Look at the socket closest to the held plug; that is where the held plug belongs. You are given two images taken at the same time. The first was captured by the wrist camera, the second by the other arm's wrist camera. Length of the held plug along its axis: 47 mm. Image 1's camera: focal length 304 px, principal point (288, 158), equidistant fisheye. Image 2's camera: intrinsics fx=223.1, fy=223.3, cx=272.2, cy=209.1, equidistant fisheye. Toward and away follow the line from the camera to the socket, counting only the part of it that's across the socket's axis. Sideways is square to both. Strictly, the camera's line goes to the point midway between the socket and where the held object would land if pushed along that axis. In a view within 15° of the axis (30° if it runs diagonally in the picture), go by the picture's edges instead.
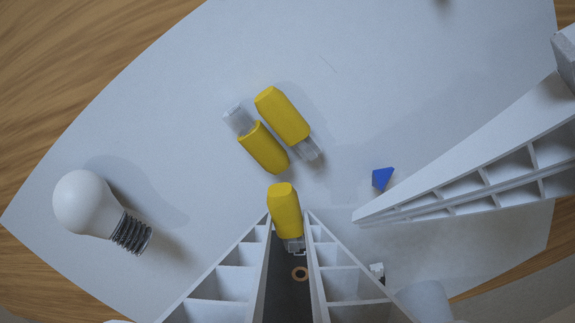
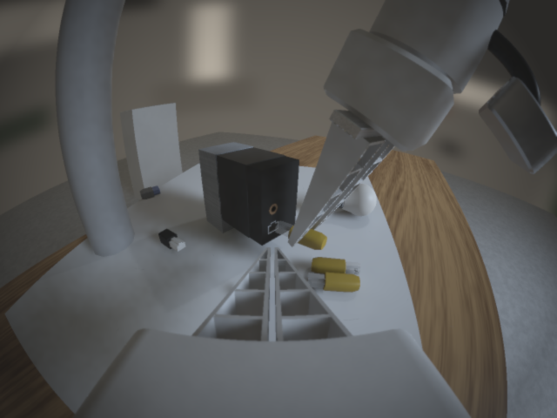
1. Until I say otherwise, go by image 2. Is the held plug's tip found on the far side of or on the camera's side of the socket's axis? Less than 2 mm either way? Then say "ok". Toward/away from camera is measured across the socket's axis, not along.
ok
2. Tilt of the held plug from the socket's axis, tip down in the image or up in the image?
Down
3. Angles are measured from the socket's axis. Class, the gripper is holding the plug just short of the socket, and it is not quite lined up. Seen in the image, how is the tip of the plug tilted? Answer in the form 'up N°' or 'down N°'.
down 7°
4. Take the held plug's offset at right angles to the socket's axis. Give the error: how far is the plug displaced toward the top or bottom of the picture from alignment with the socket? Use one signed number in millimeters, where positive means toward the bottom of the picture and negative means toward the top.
-4 mm
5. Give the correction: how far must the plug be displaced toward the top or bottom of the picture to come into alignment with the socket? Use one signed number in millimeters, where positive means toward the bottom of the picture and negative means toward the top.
+4 mm
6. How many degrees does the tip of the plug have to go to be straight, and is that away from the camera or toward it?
8°, away from the camera
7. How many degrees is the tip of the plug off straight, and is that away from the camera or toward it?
8°, toward the camera
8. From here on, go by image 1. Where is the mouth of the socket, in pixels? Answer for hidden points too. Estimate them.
(299, 246)
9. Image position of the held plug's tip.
(295, 245)
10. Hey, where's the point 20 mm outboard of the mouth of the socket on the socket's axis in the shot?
(300, 226)
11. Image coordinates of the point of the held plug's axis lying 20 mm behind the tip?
(289, 224)
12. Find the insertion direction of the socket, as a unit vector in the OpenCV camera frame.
[0.00, 0.81, 0.58]
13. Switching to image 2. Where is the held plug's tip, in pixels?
(278, 226)
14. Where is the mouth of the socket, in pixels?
(273, 227)
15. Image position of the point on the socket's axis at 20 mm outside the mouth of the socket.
(288, 236)
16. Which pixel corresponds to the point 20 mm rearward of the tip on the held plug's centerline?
(297, 233)
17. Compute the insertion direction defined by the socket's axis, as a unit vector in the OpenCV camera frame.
[-0.70, -0.35, 0.62]
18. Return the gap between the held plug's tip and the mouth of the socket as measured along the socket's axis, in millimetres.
5
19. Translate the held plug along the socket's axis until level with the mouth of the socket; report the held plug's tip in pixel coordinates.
(275, 224)
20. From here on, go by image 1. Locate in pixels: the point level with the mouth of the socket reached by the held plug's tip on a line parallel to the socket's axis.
(295, 250)
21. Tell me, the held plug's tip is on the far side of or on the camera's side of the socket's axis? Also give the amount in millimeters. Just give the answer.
3 mm to the camera's side
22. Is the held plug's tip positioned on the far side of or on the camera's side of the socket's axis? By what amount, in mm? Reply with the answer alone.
3 mm to the camera's side
